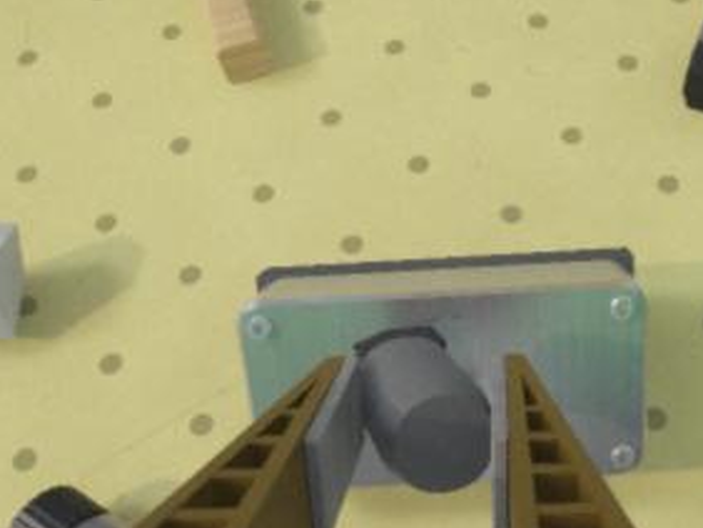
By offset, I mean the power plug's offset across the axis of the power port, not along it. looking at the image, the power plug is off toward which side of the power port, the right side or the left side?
the left side
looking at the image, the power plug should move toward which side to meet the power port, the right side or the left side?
the right side
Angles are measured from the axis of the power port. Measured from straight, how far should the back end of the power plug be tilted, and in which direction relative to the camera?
5°, away from the camera
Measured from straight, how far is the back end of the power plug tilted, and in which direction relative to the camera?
5°, toward the camera
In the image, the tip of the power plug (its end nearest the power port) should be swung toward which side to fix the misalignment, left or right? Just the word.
right
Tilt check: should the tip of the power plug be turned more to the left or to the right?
right
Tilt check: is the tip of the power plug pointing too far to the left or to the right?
left
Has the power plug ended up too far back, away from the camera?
No
